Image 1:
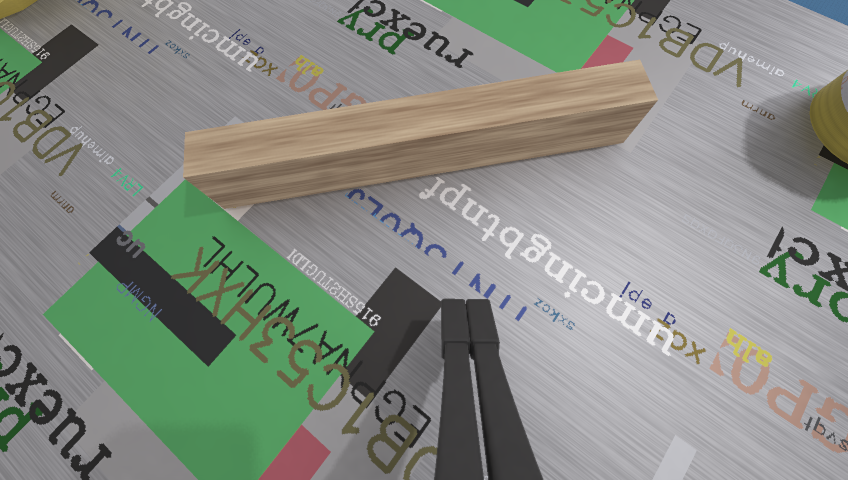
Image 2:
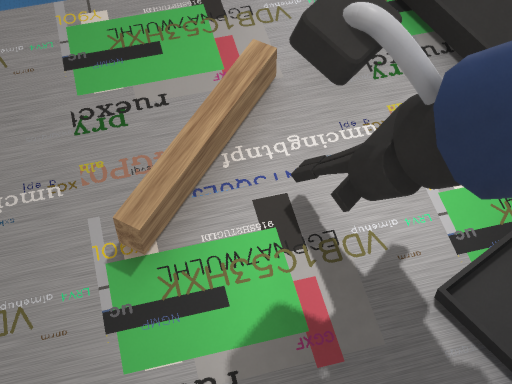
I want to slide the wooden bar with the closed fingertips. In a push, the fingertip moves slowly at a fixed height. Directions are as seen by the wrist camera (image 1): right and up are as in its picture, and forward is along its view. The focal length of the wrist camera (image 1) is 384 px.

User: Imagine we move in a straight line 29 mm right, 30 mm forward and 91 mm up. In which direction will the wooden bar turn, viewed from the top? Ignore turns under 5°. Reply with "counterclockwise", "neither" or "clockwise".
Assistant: counterclockwise

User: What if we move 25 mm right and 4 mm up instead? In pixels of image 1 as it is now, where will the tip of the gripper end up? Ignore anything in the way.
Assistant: (536, 297)

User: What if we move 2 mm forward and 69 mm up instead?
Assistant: (464, 115)

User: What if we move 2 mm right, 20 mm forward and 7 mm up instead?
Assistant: (465, 281)

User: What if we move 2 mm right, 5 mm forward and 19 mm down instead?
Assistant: (468, 357)

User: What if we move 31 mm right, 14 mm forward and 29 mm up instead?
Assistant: (541, 226)

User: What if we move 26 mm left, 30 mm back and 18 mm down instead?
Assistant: (380, 393)
